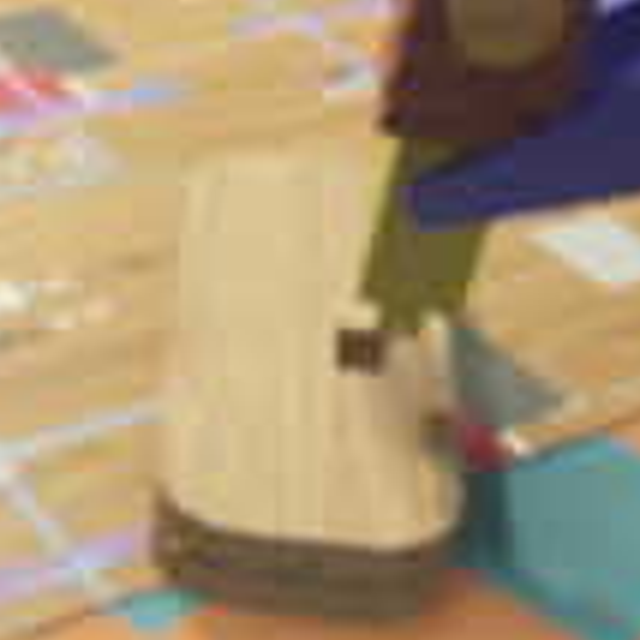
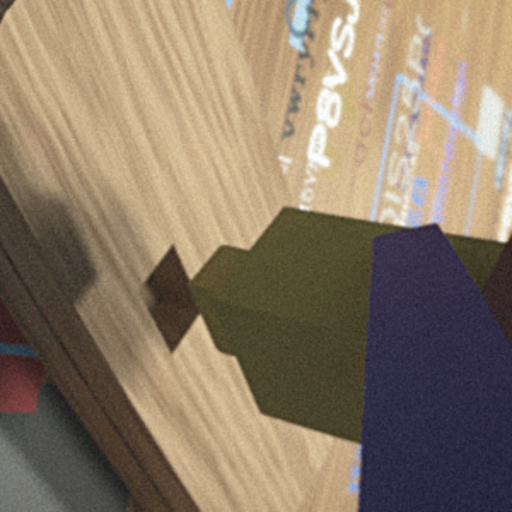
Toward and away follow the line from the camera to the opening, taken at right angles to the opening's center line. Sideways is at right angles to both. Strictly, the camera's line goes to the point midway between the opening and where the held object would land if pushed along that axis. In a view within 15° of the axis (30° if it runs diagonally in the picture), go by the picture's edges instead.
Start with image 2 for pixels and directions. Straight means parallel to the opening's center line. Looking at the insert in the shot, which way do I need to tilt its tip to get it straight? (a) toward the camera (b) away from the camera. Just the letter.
a
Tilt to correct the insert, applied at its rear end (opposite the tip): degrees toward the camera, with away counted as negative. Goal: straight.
-3°
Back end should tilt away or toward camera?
away
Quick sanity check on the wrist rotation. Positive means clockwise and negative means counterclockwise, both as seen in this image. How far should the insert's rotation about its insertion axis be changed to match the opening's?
-3°
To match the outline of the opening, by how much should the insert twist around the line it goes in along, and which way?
Anticlockwise, 3°.
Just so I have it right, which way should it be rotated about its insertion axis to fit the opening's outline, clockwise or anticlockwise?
Anticlockwise
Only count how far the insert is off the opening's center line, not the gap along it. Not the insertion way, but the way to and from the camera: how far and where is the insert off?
7.7 mm too close to the camera
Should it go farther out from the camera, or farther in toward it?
Farther out from the camera, 7.7 mm.
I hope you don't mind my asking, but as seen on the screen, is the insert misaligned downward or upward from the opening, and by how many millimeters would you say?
Upward, 1.7 mm
